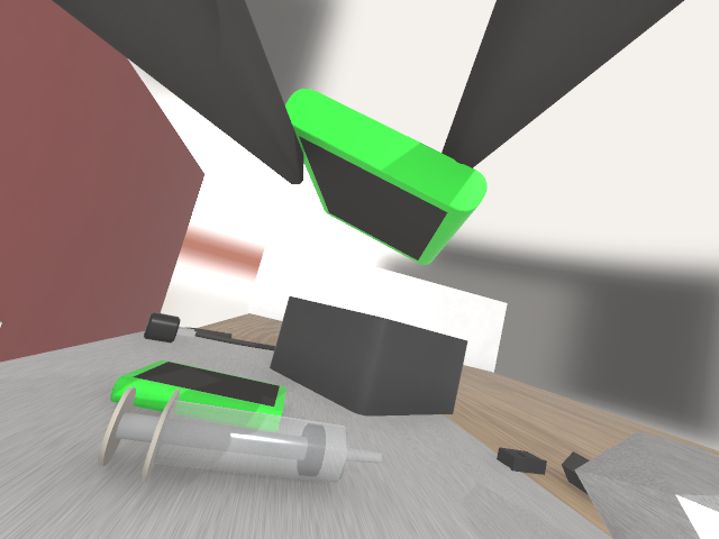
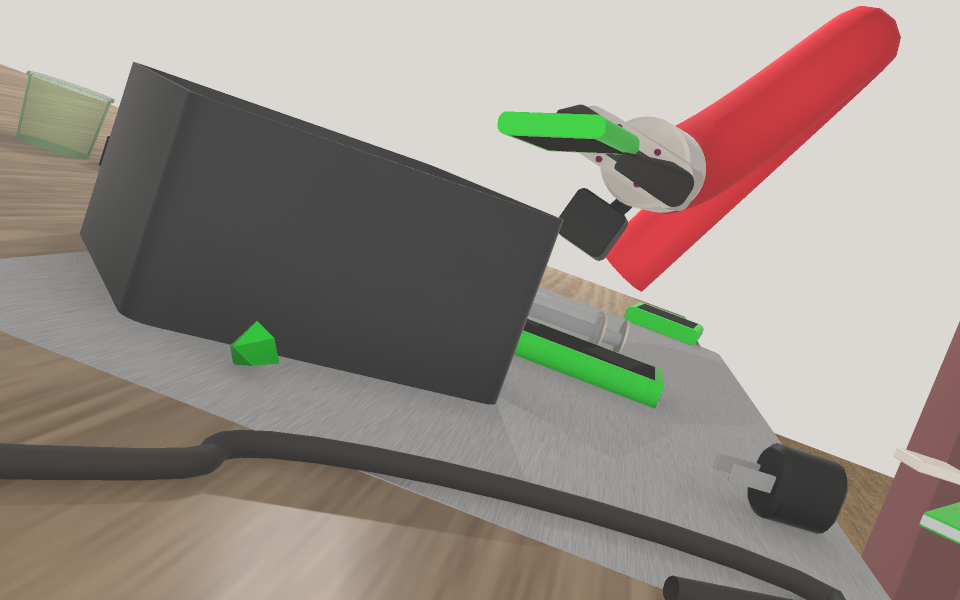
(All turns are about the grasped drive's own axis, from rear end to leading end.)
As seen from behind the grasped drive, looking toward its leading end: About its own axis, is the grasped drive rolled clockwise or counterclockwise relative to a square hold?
clockwise
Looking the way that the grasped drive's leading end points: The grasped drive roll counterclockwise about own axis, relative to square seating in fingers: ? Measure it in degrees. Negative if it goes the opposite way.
-29.1
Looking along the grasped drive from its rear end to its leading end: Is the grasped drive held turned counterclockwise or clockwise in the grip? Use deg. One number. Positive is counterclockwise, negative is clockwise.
-29.1
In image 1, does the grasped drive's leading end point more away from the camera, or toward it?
away
